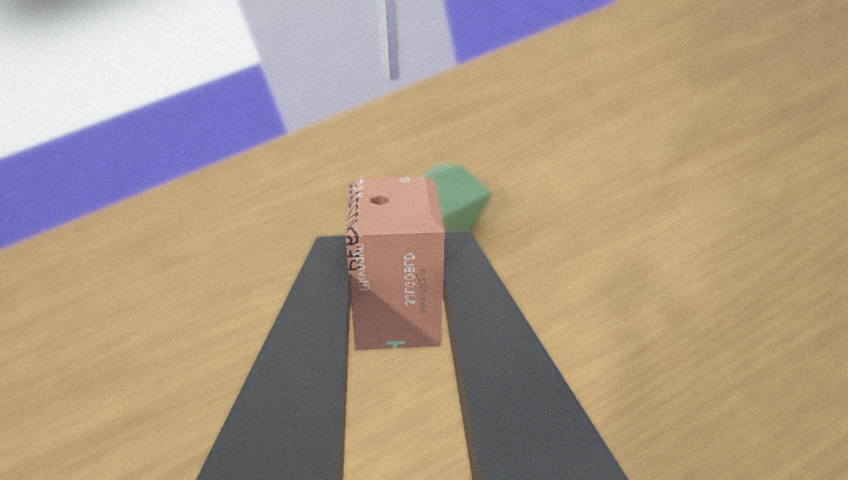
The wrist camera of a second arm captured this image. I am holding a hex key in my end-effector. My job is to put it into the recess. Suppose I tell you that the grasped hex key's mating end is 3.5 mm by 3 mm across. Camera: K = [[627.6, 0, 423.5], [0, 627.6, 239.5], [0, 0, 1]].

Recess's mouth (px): (379, 198)
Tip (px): (391, 78)
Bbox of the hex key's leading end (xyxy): [382, 74, 400, 81]
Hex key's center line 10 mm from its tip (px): (387, 18)
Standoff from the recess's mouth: 2.0 cm
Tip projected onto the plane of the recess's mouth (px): (394, 181)
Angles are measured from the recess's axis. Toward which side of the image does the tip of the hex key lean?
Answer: Right
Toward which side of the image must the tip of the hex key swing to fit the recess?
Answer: Left
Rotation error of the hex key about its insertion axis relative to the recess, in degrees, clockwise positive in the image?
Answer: +10
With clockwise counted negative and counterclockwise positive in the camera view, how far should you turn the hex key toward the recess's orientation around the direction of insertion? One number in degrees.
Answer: +10°
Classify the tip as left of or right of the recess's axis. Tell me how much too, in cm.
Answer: 0.3 cm right
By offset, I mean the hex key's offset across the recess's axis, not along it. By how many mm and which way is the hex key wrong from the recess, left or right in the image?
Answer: 3 mm right
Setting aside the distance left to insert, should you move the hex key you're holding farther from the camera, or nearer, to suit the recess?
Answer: Nearer
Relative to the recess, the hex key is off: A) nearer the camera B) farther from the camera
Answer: B
